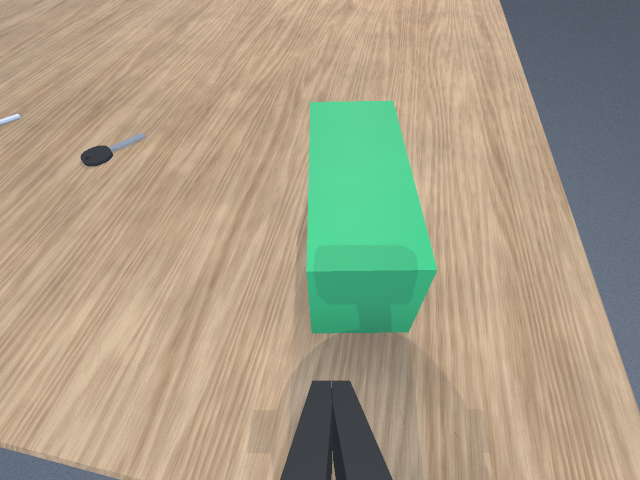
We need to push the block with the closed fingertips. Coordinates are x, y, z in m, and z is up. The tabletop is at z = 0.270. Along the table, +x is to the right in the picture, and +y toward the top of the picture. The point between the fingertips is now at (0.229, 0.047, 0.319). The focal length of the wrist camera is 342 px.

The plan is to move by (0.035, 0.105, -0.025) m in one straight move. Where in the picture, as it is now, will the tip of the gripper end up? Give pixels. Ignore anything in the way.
(384, 231)

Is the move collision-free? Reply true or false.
false

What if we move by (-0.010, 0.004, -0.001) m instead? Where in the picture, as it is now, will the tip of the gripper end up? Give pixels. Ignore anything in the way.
(306, 396)

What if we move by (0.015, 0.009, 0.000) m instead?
(369, 380)

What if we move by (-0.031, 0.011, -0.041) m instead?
(266, 402)
